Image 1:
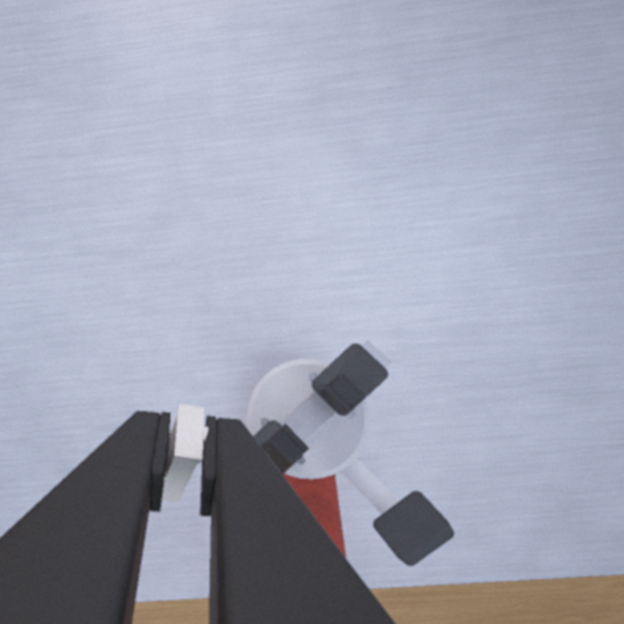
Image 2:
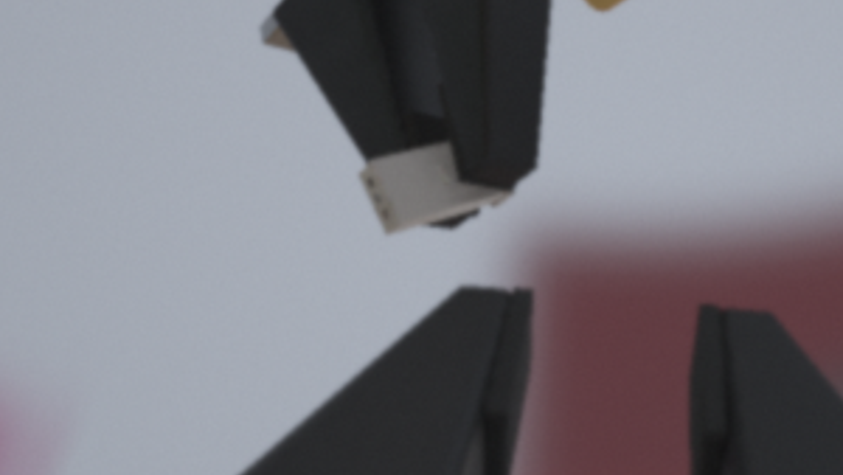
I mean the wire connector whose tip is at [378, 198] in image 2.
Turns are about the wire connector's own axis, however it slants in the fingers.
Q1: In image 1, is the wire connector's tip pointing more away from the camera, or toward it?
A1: Away
